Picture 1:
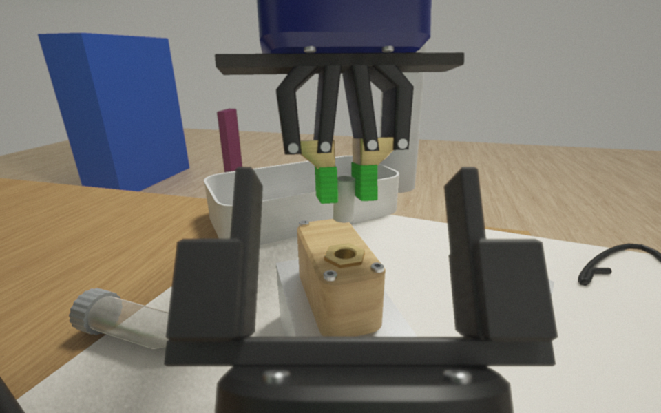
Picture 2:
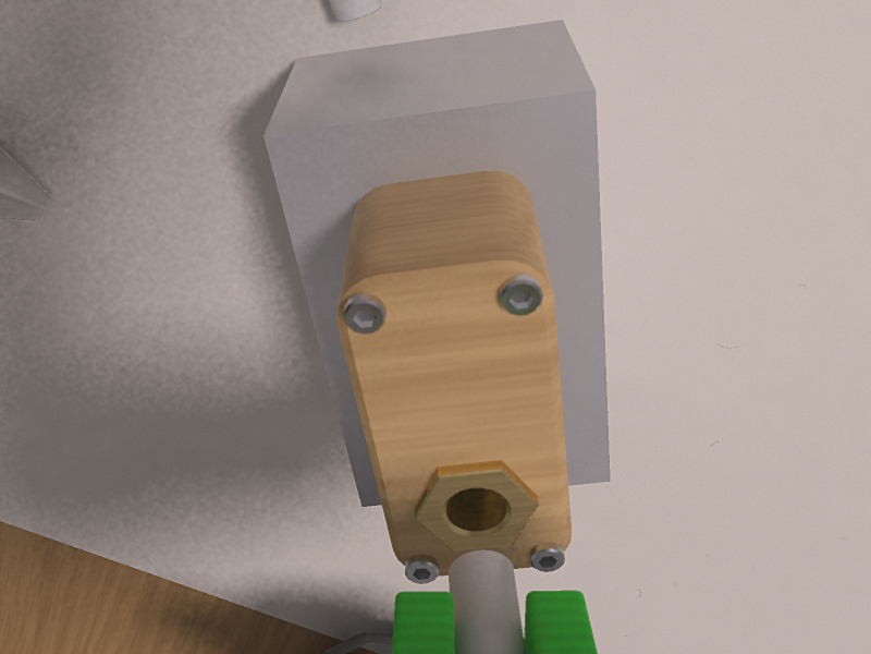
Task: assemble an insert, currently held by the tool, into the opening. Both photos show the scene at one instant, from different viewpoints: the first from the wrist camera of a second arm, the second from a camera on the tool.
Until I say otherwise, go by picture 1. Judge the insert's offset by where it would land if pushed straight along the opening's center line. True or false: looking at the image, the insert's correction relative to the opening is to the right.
True

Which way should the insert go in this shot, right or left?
It should go right.

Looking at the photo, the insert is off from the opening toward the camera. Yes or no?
No

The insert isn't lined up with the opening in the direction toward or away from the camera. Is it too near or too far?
Too far

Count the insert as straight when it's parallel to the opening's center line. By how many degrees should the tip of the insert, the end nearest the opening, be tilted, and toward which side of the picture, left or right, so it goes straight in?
2° to the right

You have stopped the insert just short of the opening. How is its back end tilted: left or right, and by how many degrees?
Right, 2°

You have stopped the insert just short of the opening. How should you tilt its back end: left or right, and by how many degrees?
Left, 2°
